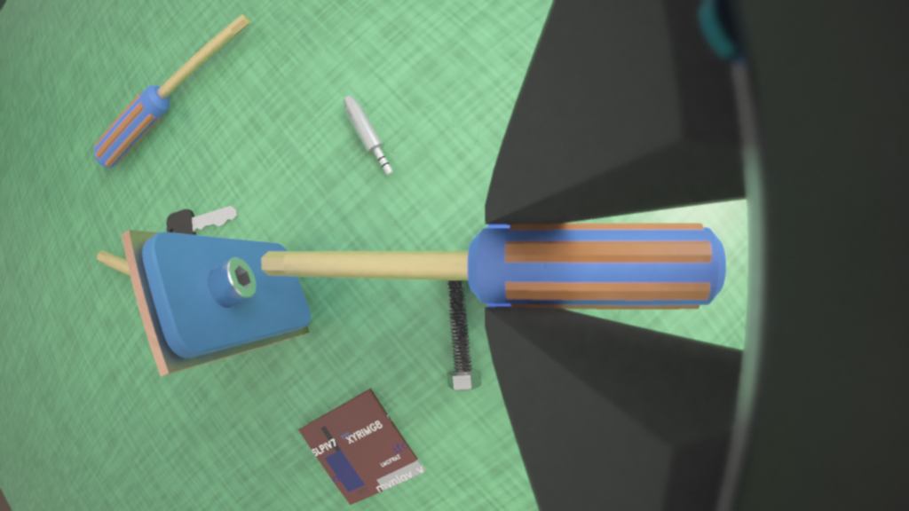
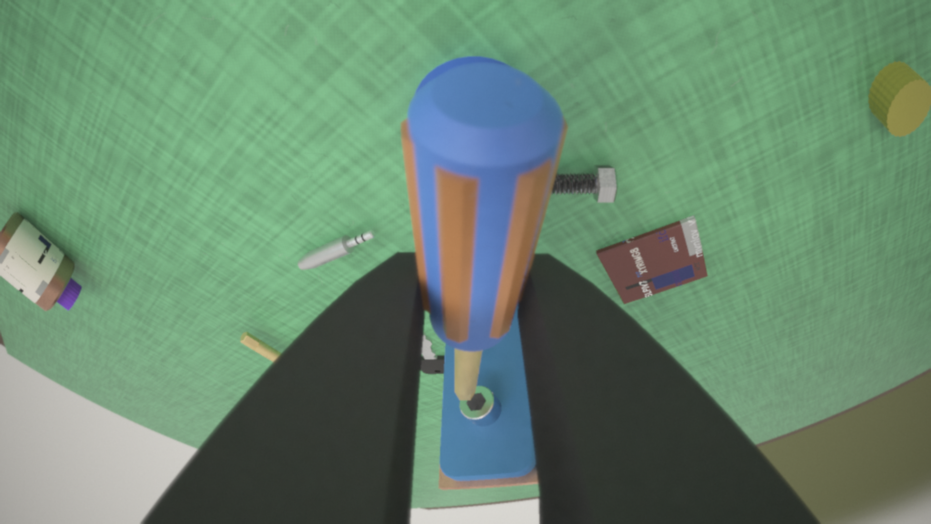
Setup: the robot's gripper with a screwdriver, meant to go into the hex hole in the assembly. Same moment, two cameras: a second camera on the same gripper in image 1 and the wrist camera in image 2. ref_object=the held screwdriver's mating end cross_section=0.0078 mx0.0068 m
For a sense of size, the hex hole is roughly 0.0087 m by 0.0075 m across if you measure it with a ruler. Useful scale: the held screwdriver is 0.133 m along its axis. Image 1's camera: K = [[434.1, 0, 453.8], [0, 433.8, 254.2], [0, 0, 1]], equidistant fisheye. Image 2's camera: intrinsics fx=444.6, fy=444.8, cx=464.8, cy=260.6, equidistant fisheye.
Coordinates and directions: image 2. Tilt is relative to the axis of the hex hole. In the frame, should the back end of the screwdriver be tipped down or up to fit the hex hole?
up

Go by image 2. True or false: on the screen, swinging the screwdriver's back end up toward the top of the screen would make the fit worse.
False

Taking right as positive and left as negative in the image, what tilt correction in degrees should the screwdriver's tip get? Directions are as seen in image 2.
23°

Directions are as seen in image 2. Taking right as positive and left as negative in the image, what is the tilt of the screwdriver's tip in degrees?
-23°

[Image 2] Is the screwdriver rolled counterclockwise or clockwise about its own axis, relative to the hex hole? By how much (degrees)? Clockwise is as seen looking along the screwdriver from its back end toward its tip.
0°
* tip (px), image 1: [267, 263]
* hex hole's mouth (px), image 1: [242, 276]
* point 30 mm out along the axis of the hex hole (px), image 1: [313, 240]
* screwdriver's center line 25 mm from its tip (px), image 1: [330, 264]
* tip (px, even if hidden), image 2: [465, 392]
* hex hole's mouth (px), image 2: [476, 401]
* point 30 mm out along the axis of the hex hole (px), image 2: [445, 372]
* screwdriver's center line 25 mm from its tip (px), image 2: [466, 372]
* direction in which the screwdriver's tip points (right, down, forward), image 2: [-0.02, 0.53, 0.85]
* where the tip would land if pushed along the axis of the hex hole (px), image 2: [475, 402]
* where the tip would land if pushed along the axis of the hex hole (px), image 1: [242, 276]

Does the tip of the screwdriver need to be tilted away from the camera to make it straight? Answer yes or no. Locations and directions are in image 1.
no

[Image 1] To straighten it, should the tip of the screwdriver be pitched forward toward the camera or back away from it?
The tip should be pitched forward toward the camera.
